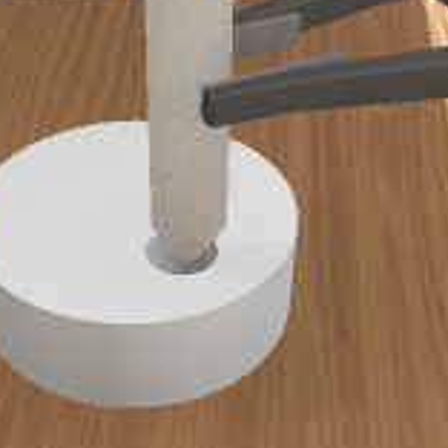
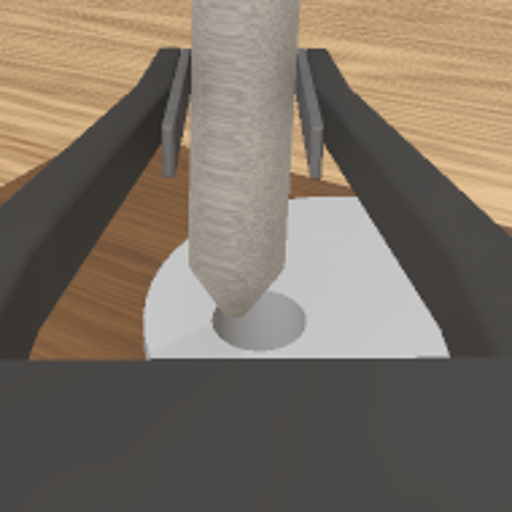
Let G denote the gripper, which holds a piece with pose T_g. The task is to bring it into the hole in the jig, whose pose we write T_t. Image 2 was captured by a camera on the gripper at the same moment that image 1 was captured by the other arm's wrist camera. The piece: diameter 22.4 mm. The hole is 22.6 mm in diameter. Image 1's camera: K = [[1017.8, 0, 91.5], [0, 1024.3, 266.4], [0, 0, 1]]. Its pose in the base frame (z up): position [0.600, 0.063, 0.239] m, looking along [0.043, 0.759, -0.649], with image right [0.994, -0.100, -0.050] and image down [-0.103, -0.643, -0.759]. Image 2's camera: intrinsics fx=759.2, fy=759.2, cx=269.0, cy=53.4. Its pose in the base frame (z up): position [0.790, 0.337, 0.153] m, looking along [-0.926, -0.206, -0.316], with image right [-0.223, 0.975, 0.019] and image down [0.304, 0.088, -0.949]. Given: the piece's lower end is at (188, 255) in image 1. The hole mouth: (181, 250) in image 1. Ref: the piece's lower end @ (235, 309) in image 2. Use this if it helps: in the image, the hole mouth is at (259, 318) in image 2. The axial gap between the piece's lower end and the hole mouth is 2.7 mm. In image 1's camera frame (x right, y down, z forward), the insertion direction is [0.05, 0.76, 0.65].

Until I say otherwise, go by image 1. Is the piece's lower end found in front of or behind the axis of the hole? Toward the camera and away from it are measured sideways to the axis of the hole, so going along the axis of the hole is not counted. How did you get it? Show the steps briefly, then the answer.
Image 1: lower end at (188, 255), hole at (181, 250)
Image 2: lower end at (235, 309), hole at (259, 318)
Let g be the gap along the axis, d the offset away from image 1's camera, and s the offset to the right in image 1
s ≈ 2.3 mm
In image 1 it looks -1.3 mm out along the axis: 0.77 g + 0.64 d = -1.3
In image 2 it looks -5.8 mm across the axis (right is positive): 0.92 d - 0.39 s = -5.8
Solving: g = 2.7 mm, d = -5.3 mm
Final answer: In front
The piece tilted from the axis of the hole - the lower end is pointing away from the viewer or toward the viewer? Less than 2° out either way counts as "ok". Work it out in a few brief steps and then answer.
Lower end at (188, 255)
50 mm back along its center line: (188, 111)
If it were straight, that would be at (190, 113)
The difference has a component of 2.3 px away from the viewer
At about 1.98 px/mm, that's 2.3 / 1.98 = 1.2 mm
Its top leans asin(1.2 / 50) = 1° that way, so its lower end points toward the viewer
Final answer: ok
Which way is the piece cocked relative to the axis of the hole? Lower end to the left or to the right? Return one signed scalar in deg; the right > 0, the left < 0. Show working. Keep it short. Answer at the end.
Lower end at (188, 255)
50 mm back along its center line: (188, 111)
If it were straight, that would be at (190, 113)
The difference has a component of 2.0 px to the left
At about 3.68 px/mm, that's 2.0 / 3.68 = 0.5 mm
Its top leans asin(0.5 / 50) = 1° that way, so its lower end points to the right
Final answer: +1
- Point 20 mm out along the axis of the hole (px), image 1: (181, 198)
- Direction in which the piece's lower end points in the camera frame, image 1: [0.06, 0.77, 0.63]
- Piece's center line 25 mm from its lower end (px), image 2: (238, 216)
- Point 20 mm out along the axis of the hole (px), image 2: (260, 246)
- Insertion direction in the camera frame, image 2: [-0.02, 0.95, 0.32]
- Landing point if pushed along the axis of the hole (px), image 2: (234, 318)
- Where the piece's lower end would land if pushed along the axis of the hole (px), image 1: (188, 262)
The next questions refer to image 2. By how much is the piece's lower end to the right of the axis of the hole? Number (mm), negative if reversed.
-5.8
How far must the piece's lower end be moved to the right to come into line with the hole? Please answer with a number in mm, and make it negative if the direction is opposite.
+5.8
